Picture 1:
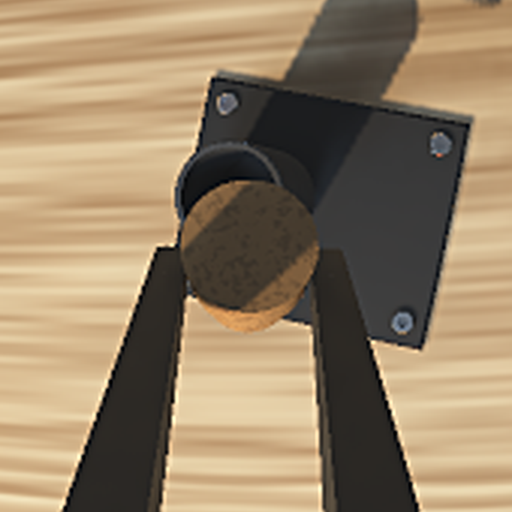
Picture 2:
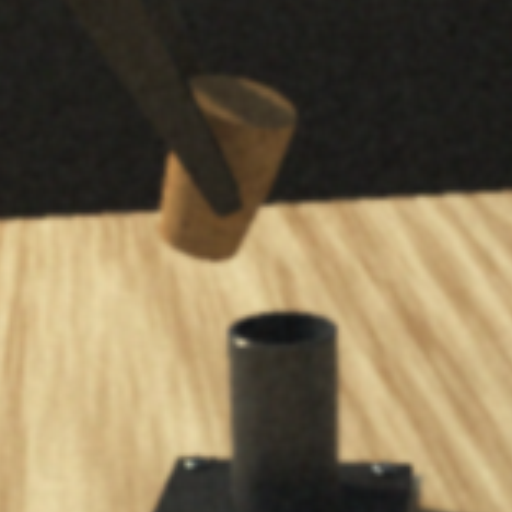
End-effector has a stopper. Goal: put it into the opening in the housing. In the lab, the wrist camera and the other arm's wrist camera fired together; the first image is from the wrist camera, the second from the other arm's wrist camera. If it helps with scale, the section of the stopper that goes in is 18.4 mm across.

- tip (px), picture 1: (248, 288)
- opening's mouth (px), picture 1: (228, 196)
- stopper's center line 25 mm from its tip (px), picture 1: (249, 250)
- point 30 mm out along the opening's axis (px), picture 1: (182, 195)
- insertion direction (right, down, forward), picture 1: [0.30, 0.16, 0.94]
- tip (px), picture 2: (198, 239)
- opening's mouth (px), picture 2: (282, 327)
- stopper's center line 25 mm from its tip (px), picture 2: (237, 116)
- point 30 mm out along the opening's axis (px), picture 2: (278, 174)
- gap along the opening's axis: 20.8 mm
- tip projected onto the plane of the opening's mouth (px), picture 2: (203, 347)
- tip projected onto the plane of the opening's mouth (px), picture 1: (273, 279)
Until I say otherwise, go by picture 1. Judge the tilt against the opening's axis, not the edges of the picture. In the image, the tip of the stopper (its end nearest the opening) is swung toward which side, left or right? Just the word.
left
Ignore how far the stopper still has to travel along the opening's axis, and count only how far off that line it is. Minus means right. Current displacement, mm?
-8.6 mm
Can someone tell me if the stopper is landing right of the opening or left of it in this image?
It's landing right of it.
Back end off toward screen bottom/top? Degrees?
Toward screen top, 17.3°
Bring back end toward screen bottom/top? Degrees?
Toward screen bottom, 17.3°
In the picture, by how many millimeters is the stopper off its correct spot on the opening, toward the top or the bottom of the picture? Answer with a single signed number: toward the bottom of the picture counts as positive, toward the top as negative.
+15.5 mm
